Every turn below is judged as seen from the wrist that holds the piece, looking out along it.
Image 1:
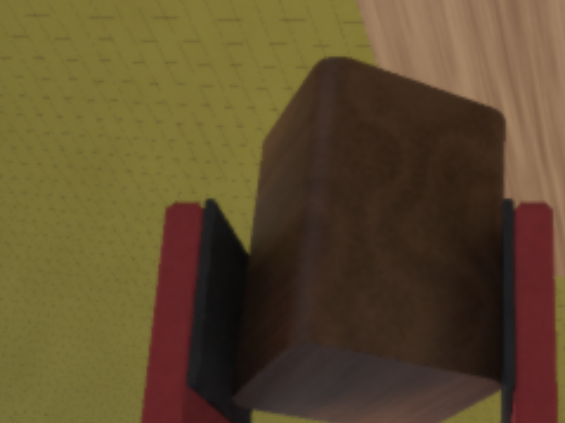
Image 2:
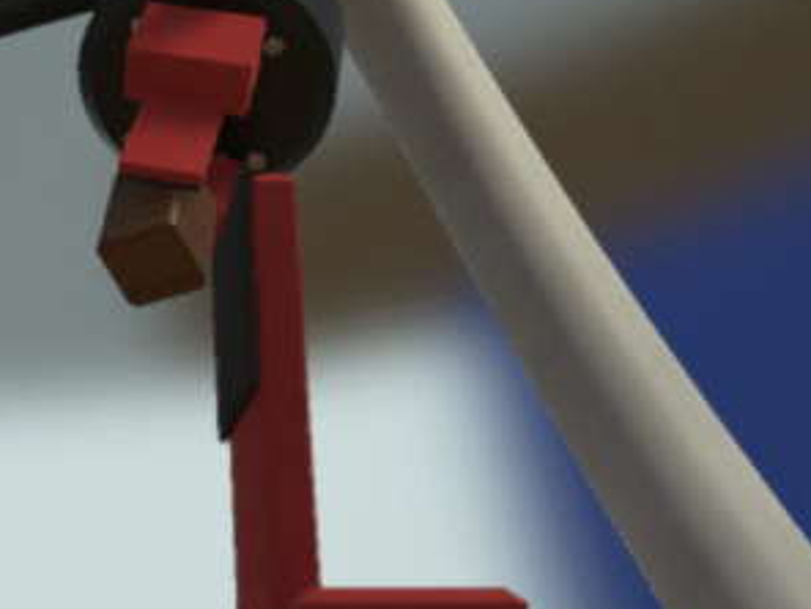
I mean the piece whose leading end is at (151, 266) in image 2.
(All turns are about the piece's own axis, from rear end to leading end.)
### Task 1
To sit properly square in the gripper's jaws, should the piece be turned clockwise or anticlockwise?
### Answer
Anticlockwise
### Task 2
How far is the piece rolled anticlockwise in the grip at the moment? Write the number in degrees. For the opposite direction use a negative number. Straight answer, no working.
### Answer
-30
